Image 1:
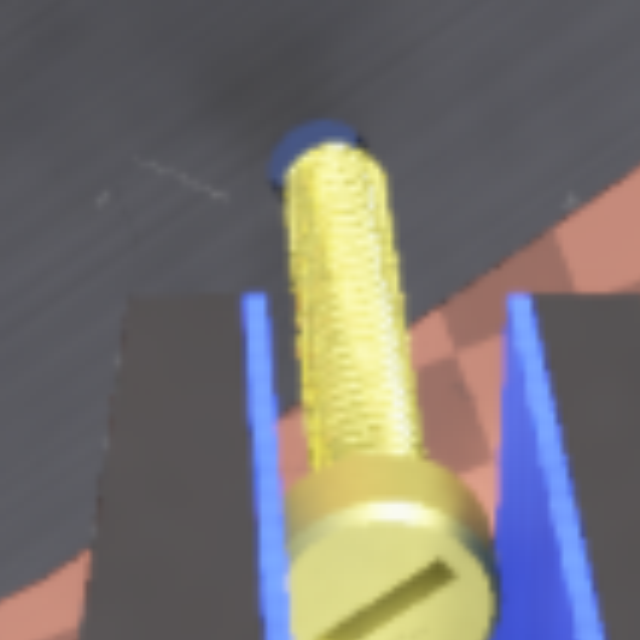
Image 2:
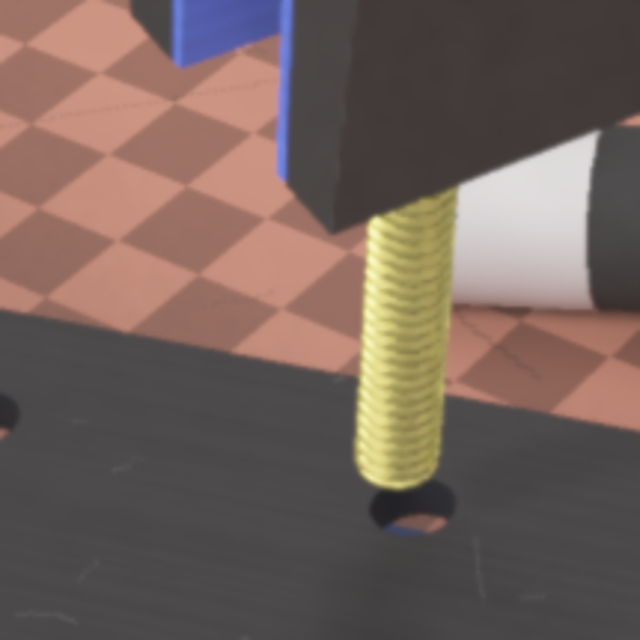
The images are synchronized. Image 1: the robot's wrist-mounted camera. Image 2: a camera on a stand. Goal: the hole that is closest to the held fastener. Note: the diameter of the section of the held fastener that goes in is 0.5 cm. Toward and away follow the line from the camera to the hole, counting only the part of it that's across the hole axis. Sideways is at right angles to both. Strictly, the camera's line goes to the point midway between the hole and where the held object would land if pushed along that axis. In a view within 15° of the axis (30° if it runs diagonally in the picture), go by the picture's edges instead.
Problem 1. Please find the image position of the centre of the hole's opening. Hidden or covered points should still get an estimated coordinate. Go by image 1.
[319, 168]
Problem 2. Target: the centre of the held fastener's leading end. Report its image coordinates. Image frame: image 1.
[334, 186]
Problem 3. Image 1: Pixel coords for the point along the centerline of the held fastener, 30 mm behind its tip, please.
[375, 529]
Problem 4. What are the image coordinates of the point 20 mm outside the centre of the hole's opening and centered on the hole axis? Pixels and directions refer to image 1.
[410, 344]
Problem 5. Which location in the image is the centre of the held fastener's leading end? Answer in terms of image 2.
[396, 461]
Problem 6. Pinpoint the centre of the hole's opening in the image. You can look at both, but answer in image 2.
[412, 506]
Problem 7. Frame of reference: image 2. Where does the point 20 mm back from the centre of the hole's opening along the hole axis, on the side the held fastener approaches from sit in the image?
[380, 242]
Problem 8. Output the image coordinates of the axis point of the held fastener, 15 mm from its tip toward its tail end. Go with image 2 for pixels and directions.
[409, 275]
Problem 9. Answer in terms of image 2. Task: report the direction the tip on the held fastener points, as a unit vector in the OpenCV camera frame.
[-0.11, 0.74, 0.66]
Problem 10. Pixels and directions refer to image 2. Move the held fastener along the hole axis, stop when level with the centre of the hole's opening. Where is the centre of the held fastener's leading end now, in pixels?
[403, 512]
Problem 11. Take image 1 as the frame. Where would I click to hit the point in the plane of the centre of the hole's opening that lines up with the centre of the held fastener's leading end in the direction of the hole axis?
[317, 154]
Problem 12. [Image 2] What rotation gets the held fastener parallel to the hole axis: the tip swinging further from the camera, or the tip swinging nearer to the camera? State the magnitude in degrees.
nearer, 6°
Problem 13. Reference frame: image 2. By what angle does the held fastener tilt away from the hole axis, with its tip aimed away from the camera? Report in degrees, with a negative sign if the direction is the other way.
6
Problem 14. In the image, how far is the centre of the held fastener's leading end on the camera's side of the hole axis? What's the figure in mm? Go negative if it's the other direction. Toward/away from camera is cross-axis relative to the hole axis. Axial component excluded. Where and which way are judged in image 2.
0.5
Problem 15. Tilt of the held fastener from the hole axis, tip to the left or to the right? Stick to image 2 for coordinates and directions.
left
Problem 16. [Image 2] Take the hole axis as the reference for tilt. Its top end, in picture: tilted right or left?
right
